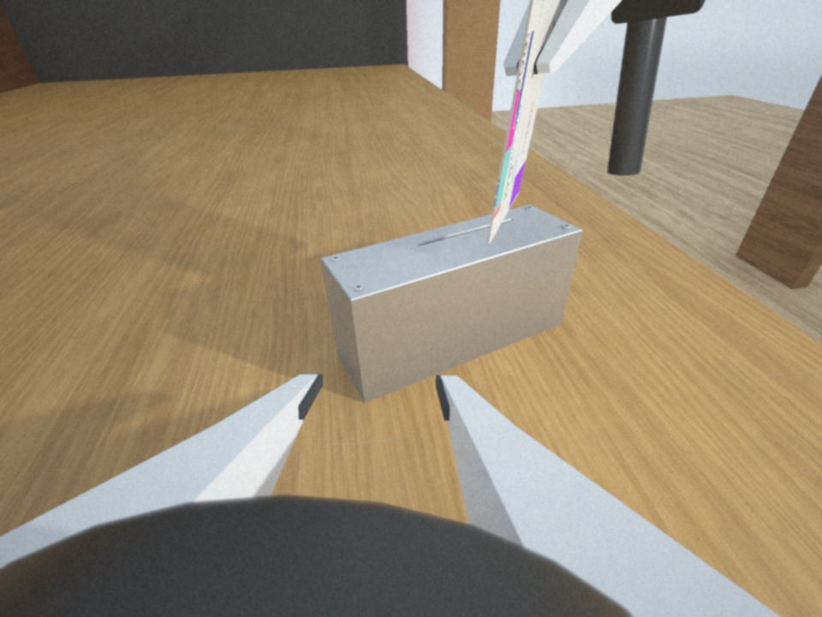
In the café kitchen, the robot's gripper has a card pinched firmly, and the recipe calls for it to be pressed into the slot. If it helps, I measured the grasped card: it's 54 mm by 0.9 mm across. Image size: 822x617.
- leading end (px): [504, 216]
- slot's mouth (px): [467, 231]
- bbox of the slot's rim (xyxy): [419, 219, 511, 244]
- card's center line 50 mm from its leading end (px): [528, 96]
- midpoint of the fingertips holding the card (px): [527, 69]
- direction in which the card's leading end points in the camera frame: [-0.03, 0.75, 0.66]
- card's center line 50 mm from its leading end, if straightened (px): [517, 93]
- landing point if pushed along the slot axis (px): [501, 240]
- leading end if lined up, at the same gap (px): [468, 208]
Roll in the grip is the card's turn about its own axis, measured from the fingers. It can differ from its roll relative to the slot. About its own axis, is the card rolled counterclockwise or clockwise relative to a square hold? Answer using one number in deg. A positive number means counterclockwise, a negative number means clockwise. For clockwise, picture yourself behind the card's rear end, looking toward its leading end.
13
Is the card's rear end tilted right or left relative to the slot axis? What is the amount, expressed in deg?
right, 4°
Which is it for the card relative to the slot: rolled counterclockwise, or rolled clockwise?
counterclockwise
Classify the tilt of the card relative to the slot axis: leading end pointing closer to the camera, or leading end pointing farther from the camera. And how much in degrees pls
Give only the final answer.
farther, 5°
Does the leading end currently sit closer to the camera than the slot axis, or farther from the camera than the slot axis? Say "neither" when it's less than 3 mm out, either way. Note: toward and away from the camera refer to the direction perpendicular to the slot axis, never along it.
closer
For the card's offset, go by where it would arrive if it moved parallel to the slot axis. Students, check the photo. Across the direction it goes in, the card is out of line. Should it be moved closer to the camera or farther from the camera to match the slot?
Farther
